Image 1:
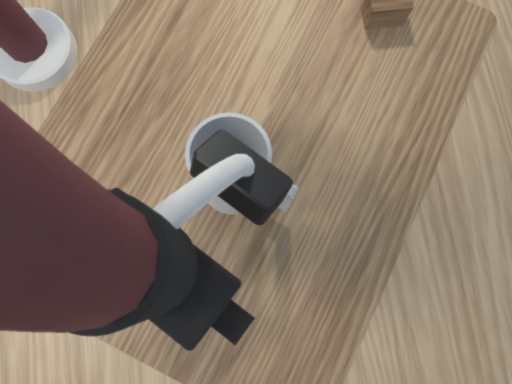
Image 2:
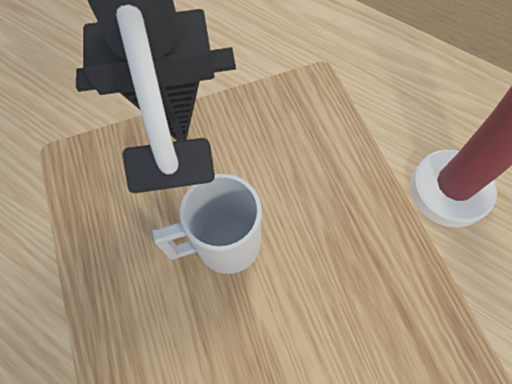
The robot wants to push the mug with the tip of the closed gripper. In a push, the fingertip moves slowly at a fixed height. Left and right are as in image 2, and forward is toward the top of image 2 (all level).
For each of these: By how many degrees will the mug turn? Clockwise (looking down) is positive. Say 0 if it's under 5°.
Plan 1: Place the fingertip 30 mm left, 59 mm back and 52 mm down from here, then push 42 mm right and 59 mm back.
-46
